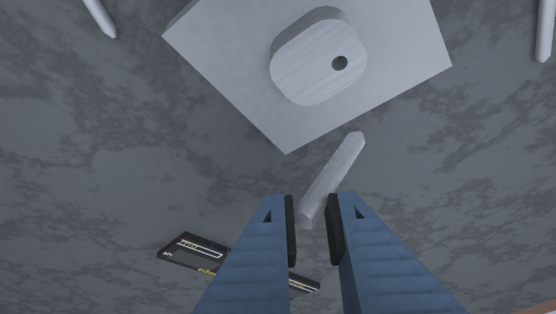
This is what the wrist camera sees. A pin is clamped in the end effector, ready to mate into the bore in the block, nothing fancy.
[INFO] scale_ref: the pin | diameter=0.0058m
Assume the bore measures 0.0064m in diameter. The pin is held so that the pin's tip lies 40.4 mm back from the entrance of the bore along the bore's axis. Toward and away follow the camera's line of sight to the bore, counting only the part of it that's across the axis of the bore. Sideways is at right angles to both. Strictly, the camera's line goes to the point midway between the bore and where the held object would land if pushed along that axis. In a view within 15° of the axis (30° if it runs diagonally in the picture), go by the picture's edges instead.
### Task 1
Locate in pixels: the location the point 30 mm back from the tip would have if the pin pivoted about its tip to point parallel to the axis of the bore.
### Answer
(386, 216)
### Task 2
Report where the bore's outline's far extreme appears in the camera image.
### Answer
(341, 70)
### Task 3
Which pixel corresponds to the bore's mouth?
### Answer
(339, 63)
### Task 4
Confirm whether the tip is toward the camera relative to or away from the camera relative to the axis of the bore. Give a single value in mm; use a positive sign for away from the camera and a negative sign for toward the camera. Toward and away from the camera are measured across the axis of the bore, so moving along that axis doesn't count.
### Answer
1.6
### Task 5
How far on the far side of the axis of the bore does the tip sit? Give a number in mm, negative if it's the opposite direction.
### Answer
1.6
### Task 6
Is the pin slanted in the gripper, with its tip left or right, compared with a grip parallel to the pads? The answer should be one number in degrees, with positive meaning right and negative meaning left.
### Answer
34
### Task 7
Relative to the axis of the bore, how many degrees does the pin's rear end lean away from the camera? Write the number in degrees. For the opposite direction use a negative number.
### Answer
-16
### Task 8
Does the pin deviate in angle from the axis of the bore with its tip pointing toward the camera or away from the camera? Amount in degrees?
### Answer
Away, 16°
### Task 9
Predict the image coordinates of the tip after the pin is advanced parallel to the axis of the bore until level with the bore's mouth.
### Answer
(338, 67)
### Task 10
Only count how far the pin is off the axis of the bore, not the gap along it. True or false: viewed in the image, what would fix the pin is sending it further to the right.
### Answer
True
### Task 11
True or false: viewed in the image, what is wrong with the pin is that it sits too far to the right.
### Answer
False
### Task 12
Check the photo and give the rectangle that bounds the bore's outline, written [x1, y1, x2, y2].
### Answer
[331, 55, 347, 70]
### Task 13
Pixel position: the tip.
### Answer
(359, 134)
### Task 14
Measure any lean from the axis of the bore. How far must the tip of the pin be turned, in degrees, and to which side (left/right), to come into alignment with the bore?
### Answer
30 degrees, left
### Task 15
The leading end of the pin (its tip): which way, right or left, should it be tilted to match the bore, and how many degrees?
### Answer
Left, 30°
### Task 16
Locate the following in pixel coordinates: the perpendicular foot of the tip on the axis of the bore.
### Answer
(361, 129)
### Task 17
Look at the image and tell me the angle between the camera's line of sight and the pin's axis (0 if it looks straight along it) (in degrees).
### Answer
40°
